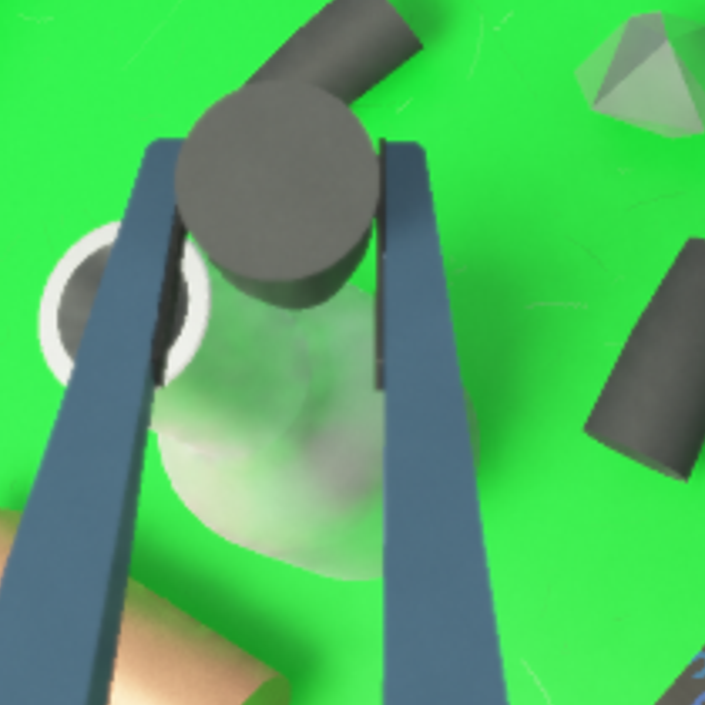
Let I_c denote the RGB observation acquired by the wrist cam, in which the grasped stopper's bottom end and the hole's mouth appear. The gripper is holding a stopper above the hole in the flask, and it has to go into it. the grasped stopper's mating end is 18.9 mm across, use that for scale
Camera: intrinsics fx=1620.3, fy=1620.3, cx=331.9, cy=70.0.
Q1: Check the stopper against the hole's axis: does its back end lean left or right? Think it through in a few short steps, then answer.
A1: Tip at (295, 249)
30 mm back along its center line: (282, 198)
If it were straight, that would be at (198, 166)
The difference has a component of 79.3 px right
At about 9.07 px/mm, that's 79.3 / 9.07 = 8.7 mm
Its back end leans asin(8.7 / 30) = 17° that way, so its tip points left
Answer: Right

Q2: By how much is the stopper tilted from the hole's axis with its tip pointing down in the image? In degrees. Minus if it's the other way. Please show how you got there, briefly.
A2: Tip at (295, 249)
30 mm back along its center line: (282, 198)
If it were straight, that would be at (198, 166)
The difference has a component of 36.1 px down in the image
At about 9.1 px/mm, that's 36.1 / 9.1 = 4.0 mm
Its back end leans asin(4.0 / 30) = 8° that way, so its tip points up in the image
Answer: -8

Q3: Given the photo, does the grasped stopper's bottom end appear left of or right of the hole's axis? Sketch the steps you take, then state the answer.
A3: Tip at (295, 249), hole at (122, 308)
Gap along the axis ≈ 15.8 mm
Pushed straight in, it lands at (337, 285)
Its miss has a component of 215.7 px right
Scale that way ≈ 7.1 px/mm
Offset = 215.7 / 7.1 = 30.4 mm
Answer: Right

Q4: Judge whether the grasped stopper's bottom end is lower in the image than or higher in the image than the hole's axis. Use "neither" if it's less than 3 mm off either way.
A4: neither
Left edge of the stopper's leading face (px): (235, 252)
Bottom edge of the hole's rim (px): (118, 379)
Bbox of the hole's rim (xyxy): [57, 238, 189, 379]
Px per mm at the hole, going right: 6.8
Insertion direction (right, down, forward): [0.32, 0.39, 0.87]
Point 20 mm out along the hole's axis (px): (52, 266)
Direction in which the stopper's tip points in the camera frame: [0.02, 0.28, 0.96]
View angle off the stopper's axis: 10°
